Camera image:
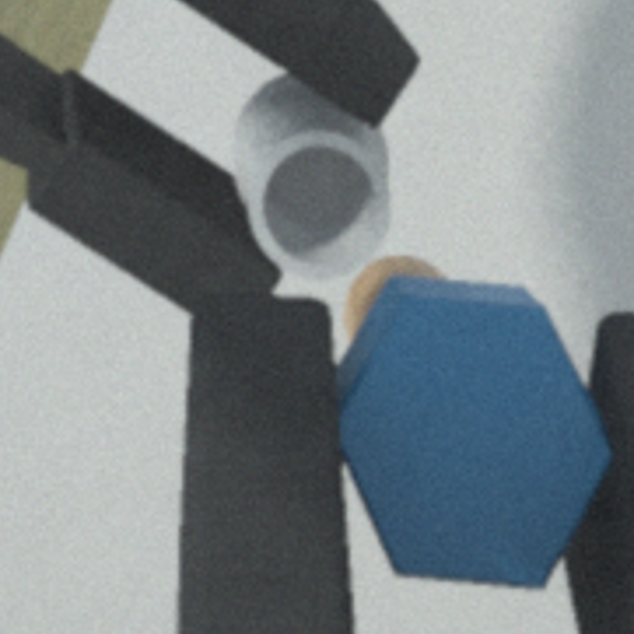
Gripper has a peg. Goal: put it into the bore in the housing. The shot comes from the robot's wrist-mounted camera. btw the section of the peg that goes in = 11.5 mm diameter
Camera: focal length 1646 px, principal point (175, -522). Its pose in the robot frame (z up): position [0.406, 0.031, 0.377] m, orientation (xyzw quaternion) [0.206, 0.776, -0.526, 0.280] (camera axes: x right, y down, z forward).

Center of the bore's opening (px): (319, 205)
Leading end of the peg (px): (402, 319)
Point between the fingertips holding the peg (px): (448, 428)
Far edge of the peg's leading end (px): (419, 383)
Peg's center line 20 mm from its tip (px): (426, 360)
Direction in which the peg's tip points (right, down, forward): [0.03, 0.31, 0.95]
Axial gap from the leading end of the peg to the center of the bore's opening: 28 mm
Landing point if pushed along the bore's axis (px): (374, 221)
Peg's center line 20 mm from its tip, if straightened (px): (430, 413)
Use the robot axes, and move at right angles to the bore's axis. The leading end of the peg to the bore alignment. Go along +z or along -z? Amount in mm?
5 mm +z
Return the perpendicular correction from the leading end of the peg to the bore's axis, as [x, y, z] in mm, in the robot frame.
[3.7, -1.1, 5.1]
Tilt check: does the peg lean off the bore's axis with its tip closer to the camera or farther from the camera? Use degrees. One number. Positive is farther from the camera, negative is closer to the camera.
12
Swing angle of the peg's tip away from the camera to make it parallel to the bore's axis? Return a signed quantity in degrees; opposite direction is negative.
-12
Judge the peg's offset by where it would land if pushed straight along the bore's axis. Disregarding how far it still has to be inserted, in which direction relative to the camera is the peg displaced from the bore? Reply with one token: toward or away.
away
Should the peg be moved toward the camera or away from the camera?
toward the camera
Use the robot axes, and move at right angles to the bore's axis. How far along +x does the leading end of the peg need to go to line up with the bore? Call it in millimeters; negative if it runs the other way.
4
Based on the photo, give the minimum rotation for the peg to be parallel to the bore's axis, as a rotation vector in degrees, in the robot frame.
[-9, 0, -7]
